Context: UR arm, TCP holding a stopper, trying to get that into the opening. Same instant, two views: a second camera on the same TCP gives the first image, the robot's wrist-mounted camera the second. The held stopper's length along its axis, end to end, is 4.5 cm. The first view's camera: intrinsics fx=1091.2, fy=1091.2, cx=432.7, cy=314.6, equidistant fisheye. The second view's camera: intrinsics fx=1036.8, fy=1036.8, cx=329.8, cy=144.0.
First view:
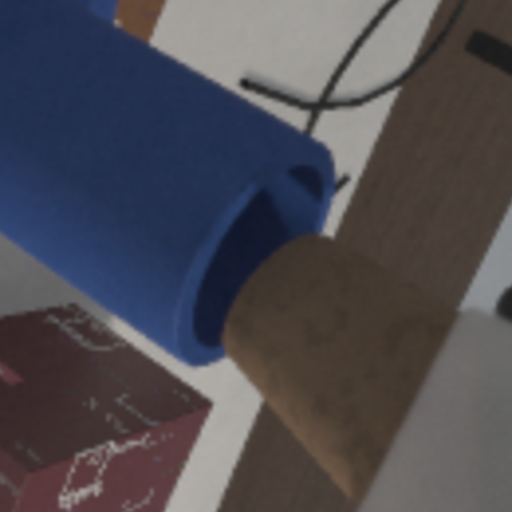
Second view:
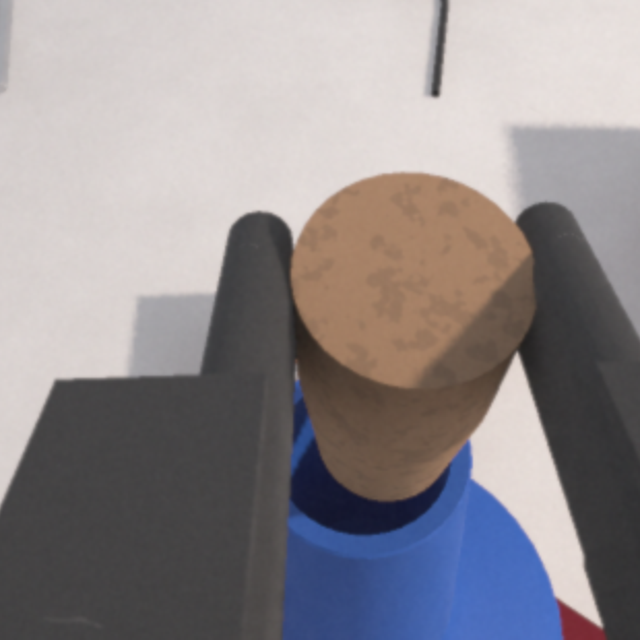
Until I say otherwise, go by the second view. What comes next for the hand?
Swing the stopper's back end 3 deg left and 10 deg away from the camera, pivoting on its tip. Move the stopper 3.0 mm left. Then guide it straight in.
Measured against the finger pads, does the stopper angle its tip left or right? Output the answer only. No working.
Left
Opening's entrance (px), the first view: (260, 258)
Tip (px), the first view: (282, 299)
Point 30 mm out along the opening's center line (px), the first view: (469, 389)
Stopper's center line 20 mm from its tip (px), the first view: (403, 399)
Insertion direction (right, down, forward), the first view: [-0.83, -0.51, 0.22]
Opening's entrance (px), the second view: (362, 450)
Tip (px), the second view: (384, 433)
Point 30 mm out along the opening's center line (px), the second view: (363, 324)
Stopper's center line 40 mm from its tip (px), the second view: (409, 297)
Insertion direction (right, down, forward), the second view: [0.02, 0.73, 0.69]
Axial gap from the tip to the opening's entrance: 4.9 mm
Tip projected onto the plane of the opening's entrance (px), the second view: (383, 451)
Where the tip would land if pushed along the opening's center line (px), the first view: (250, 279)
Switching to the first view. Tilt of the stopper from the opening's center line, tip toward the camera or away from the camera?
Away
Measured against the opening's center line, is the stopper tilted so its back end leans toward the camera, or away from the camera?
Toward
